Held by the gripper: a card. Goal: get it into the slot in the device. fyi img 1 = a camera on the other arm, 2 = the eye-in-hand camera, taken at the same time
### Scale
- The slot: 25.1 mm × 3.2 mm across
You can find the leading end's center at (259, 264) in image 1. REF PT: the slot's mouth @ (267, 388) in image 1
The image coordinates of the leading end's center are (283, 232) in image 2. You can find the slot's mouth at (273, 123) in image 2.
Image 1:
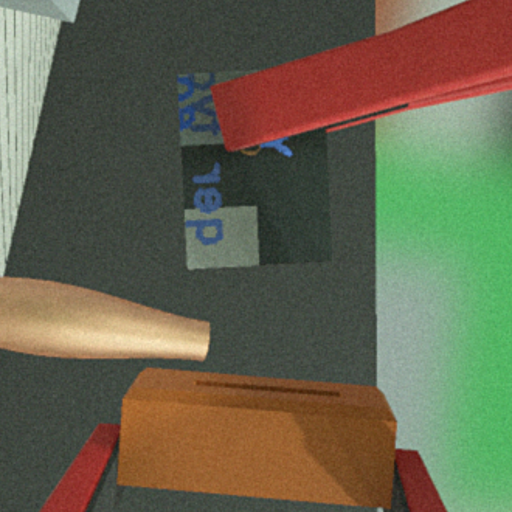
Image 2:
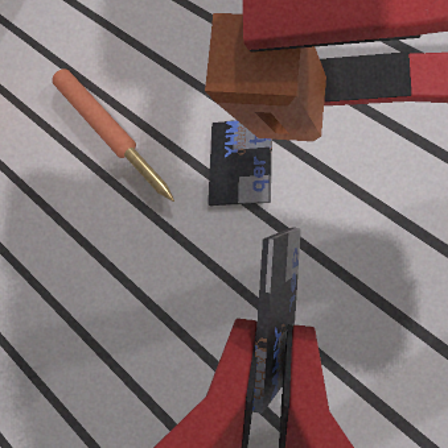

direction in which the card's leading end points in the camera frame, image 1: [0.05, 1.00, 0.04]
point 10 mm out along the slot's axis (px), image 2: (268, 172)
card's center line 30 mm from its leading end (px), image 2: (273, 382)
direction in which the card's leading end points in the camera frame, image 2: [0.07, -1.00, 0.03]
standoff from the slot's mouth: 21.7 mm
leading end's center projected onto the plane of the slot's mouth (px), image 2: (292, 127)
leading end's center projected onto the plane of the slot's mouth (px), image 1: (250, 392)
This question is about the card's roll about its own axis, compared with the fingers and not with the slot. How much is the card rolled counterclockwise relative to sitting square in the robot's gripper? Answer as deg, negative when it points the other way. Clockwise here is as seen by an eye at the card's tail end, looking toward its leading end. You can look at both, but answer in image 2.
13
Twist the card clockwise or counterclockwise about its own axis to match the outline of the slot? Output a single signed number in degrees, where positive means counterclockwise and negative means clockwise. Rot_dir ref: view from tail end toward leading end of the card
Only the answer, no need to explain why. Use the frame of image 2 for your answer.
-4
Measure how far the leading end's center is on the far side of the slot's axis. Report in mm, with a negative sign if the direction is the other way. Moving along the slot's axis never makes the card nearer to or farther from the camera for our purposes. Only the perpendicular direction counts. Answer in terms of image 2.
2.2
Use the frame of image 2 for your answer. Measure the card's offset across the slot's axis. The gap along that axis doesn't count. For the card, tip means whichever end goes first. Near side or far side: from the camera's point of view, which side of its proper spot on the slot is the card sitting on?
Far side
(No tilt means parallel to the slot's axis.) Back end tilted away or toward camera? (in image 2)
away
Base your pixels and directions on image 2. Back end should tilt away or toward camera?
toward
